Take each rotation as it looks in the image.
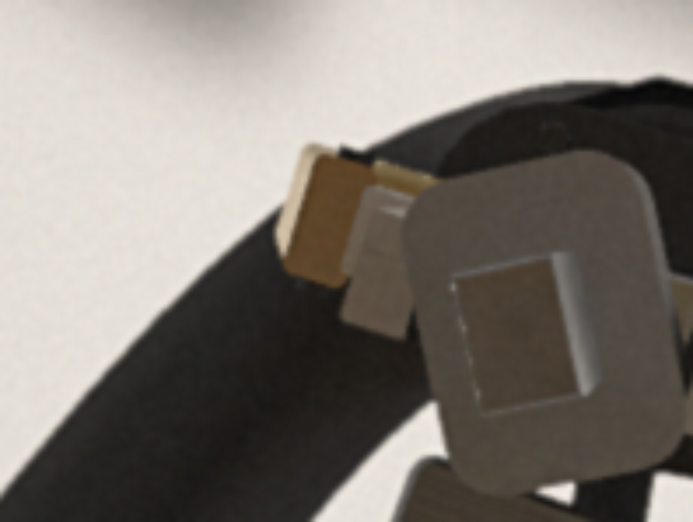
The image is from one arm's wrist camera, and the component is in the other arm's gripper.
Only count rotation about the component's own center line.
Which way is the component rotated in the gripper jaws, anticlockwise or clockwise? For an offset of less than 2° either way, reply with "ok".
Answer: Anticlockwise
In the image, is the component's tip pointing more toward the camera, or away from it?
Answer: Toward
